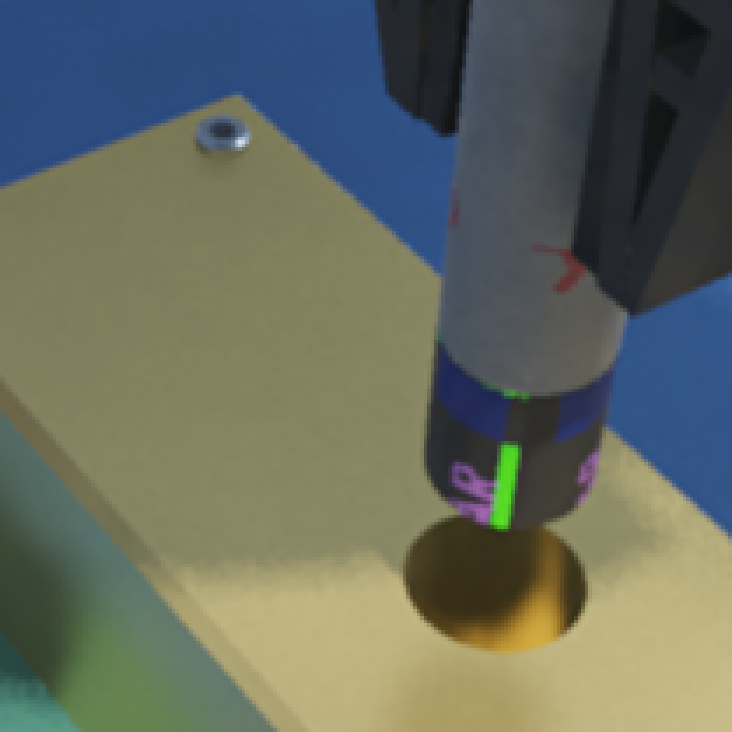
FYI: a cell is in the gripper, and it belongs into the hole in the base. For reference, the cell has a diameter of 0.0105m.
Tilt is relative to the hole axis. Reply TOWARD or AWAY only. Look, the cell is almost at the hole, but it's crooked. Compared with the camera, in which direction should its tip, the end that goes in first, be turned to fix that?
TOWARD
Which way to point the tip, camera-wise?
Toward the camera.
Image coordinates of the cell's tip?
[508, 464]
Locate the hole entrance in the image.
[495, 580]
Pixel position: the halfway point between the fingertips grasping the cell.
[559, 176]
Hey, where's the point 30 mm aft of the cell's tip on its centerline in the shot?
[564, 90]
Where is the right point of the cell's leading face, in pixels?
[591, 478]
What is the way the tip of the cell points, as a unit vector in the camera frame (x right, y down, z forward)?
[-0.01, 0.71, 0.70]
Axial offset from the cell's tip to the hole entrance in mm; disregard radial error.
11.5 mm
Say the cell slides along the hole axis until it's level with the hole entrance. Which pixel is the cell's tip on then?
[488, 589]
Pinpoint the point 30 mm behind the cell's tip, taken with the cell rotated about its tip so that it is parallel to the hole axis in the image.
[572, 68]
